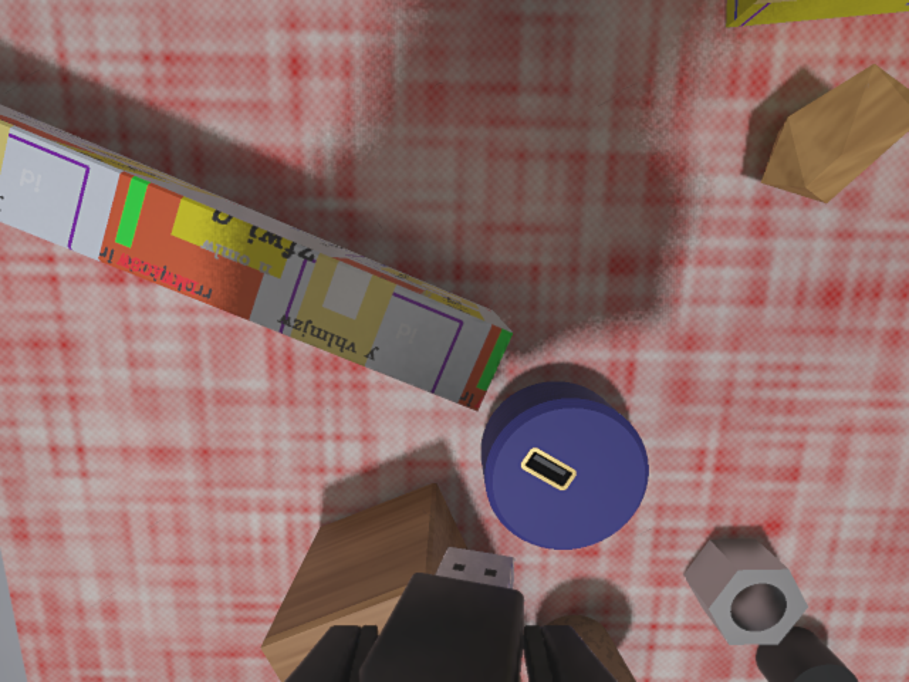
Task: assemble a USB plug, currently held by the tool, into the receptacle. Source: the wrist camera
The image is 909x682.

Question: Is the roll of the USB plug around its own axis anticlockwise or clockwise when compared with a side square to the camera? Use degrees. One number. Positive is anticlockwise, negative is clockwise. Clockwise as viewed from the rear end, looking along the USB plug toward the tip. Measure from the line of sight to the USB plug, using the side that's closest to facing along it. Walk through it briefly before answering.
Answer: Across its tip, its midline runs from x=447, y=557 to x=514, y=568
Square to the camera, that would run from x=449, y=549 to x=513, y=577
So it's rolled about 15° anticlockwise
Answer: 15

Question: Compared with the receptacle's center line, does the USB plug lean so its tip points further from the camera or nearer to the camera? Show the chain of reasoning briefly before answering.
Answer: Tip at x=480, y=563
20 mm back along its center line: x=453, y=651
If it were straight, that would be at x=491, y=674
The difference has a component of 25.8 px nearer to the camera
At about 6.55 px/mm, that's 25.8 / 6.55 = 3.9 mm
Its rear end leans asin(3.9 / 20) = 11° that way, so its tip points further from the camera
Answer: further

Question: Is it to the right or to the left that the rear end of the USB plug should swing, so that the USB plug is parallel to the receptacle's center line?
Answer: right

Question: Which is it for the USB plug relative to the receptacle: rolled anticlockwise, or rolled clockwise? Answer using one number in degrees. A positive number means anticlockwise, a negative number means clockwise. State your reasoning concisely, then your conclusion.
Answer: Across its tip, its midline runs from x=447, y=557 to x=514, y=568
Matched to the receptacle, that would run from x=452, y=542 to x=509, y=585
So it's rolled about 31° anticlockwise
Answer: 31

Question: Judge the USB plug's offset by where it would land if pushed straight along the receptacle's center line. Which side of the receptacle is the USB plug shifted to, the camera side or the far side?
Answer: The camera side, 7.1 mm.

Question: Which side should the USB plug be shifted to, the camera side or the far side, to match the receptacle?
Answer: The far side, 7.1 mm.
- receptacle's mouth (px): x=548, y=469
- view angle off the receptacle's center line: 31 deg
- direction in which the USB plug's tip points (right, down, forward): [0.25, -0.04, 0.97]
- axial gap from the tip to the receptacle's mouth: 36.1 mm
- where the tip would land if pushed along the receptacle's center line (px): x=470, y=464
